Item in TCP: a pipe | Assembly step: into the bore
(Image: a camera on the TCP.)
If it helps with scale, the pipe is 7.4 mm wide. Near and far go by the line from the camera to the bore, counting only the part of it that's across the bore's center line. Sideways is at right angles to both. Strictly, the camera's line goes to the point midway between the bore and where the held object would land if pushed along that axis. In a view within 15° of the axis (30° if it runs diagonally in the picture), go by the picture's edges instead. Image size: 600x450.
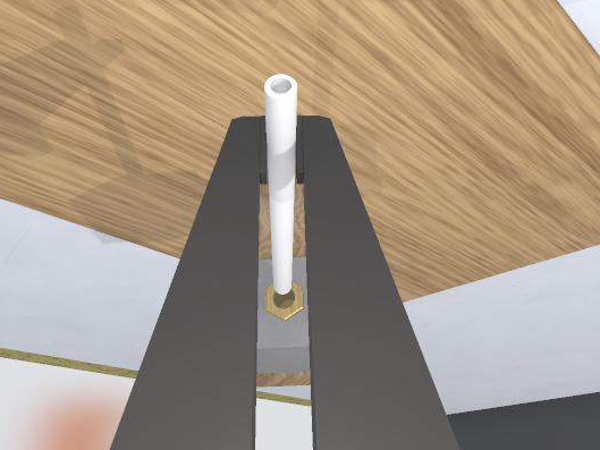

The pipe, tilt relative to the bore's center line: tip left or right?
left
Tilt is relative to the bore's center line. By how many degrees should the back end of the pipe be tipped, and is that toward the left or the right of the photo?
8°, toward the left.
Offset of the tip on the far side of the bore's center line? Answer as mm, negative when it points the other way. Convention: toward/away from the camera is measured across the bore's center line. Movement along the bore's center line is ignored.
+3.8
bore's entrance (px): (283, 297)
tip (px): (282, 285)
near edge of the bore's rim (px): (288, 307)
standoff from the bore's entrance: 2.7 mm
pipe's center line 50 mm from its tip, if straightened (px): (260, 231)
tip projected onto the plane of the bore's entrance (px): (283, 287)
